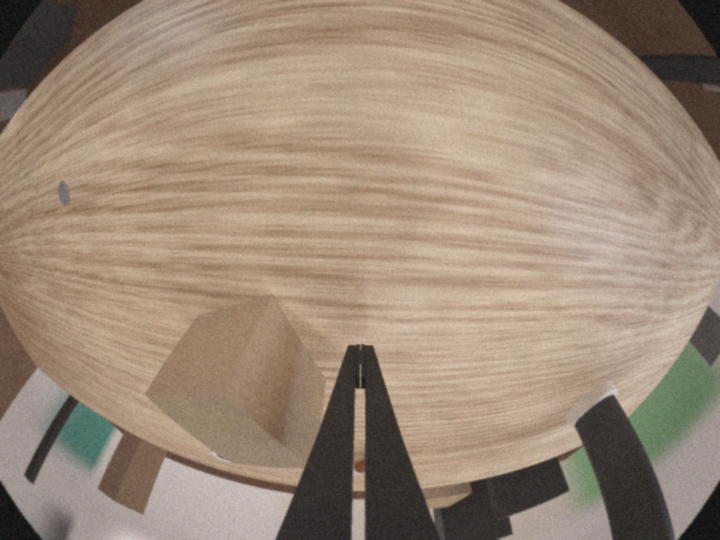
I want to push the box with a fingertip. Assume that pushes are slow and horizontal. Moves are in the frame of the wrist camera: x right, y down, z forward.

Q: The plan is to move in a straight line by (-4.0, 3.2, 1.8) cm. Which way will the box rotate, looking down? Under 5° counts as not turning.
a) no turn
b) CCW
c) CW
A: c

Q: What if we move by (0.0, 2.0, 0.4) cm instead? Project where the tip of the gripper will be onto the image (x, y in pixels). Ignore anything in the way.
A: (360, 378)
